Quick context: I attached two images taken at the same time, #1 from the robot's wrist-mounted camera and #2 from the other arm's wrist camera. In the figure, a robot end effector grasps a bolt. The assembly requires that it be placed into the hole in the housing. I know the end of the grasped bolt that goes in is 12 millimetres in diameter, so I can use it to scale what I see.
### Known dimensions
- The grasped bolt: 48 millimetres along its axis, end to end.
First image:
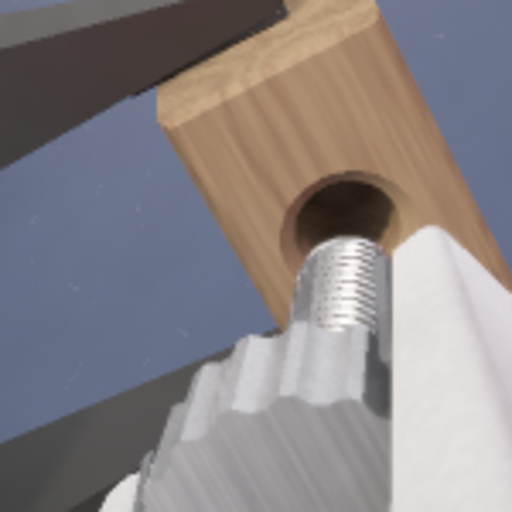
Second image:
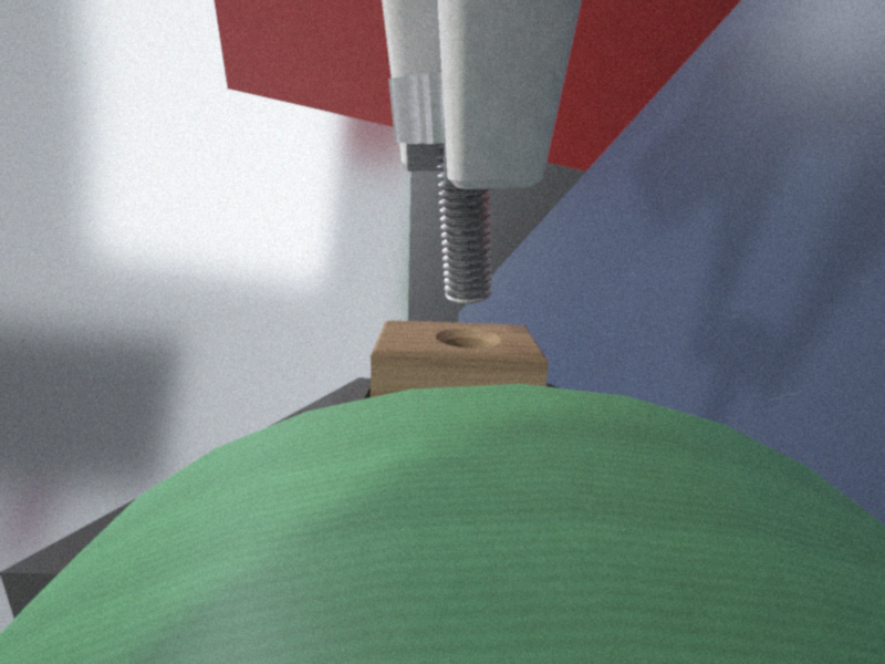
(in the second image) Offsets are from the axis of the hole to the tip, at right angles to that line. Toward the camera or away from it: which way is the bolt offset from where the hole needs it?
Toward

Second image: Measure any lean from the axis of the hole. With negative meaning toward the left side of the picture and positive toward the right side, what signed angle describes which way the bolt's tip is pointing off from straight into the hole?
+4.9°

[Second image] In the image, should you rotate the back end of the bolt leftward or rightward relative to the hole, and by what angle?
Rightward, 4.9°

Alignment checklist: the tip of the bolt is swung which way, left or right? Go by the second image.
right

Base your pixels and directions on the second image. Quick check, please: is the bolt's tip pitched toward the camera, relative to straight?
No

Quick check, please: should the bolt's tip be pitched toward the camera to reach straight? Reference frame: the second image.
Yes

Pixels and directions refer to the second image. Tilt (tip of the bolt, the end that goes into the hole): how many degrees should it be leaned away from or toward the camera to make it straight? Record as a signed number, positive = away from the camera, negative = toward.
-10.6°
